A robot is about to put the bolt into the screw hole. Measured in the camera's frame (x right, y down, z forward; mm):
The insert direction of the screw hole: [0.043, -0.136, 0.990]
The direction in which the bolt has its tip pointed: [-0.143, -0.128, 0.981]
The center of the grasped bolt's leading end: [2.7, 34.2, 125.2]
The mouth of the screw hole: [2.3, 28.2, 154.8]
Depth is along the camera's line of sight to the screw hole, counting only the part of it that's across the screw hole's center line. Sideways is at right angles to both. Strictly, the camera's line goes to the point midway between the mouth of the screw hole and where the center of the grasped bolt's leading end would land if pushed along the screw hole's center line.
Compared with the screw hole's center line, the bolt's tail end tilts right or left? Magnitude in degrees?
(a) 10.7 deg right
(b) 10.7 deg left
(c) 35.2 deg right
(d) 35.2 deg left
a

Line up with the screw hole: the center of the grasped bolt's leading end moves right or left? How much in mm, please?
2 mm left

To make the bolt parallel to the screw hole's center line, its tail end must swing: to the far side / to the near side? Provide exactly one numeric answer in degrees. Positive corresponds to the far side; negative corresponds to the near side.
1.1

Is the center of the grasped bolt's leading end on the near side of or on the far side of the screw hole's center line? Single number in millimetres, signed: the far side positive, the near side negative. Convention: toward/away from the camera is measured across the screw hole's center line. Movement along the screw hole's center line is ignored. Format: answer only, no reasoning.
2
